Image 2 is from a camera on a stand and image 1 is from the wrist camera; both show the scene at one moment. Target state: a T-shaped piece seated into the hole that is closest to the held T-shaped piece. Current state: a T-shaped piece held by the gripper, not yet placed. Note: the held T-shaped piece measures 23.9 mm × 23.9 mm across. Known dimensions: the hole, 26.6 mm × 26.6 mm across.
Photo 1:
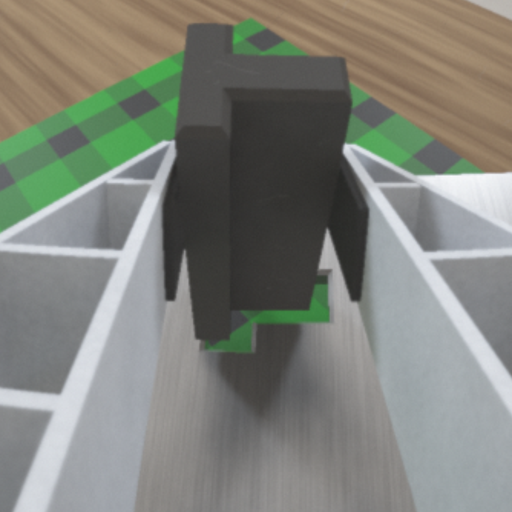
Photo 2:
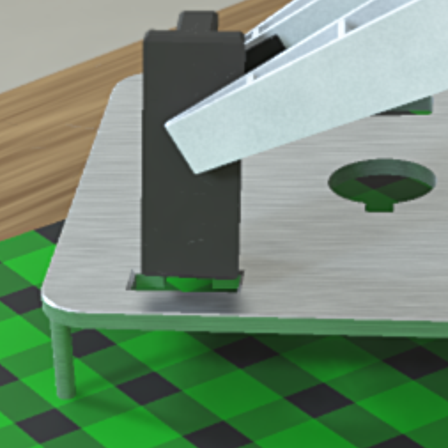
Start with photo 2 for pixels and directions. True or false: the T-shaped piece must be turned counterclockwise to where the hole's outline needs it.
False
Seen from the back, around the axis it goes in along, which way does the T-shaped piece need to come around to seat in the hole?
Clockwise
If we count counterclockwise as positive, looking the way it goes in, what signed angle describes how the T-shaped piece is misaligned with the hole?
3°
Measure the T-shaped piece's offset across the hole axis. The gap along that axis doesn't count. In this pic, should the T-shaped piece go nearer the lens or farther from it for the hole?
Farther
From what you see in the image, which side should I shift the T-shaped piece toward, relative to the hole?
The left
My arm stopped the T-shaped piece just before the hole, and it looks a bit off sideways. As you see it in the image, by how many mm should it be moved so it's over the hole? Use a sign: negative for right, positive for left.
+0.7 mm
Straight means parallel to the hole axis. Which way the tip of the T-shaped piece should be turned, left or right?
It should be turned to the right.
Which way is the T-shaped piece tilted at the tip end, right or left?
Left
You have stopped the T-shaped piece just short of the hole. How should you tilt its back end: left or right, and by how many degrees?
Left, 4°
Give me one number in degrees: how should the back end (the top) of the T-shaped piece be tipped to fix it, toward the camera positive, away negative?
+5°
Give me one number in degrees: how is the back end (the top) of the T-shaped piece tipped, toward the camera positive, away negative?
-5°
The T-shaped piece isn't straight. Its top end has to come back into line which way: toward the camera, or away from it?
toward
